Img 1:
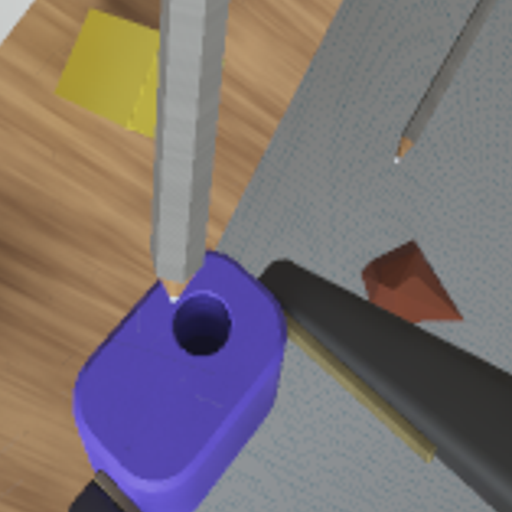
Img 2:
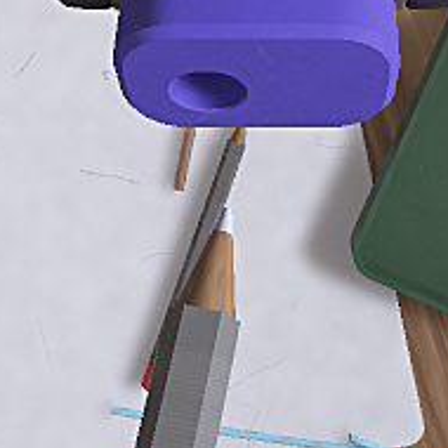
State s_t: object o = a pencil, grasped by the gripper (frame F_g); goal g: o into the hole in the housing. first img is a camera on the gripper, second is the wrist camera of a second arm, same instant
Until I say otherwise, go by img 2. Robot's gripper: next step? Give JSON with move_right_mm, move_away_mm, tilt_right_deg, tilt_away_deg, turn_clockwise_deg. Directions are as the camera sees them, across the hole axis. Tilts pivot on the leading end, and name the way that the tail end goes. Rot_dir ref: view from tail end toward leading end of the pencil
{"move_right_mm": -3.2, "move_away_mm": -2.9, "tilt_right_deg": 10, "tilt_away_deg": -6, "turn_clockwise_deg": 0}
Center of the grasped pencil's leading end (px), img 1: (173, 299)
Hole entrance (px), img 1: (202, 323)
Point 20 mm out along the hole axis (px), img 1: (201, 287)
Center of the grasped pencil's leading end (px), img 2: (227, 208)
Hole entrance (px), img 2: (208, 92)
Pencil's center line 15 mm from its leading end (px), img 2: (199, 336)
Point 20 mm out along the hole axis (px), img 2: (198, 243)
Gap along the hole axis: 14.4 mm
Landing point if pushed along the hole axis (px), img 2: (232, 104)
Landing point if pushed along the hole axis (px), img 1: (175, 324)
